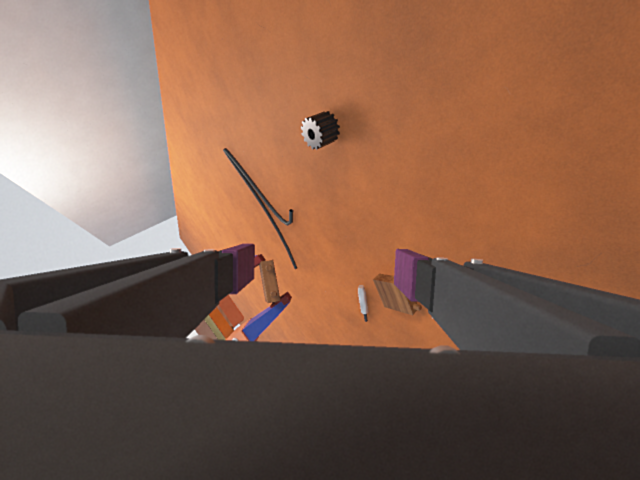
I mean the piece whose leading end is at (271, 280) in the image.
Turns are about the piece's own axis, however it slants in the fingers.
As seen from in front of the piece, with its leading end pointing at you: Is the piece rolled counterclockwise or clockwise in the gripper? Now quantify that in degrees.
25° clockwise
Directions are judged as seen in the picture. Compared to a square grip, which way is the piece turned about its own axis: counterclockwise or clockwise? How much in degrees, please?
25° clockwise
